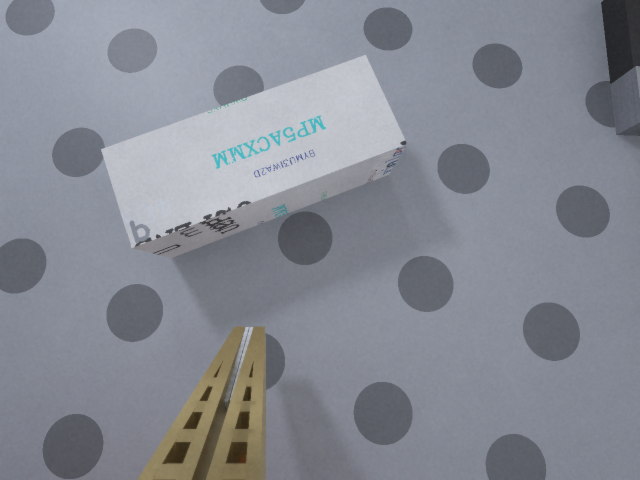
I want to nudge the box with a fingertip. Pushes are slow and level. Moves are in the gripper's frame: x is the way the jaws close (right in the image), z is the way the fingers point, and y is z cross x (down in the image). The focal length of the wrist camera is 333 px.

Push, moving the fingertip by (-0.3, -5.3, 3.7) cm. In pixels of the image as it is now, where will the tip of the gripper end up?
(247, 166)

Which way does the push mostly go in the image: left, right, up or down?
up

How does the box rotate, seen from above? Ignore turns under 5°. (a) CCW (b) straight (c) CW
c
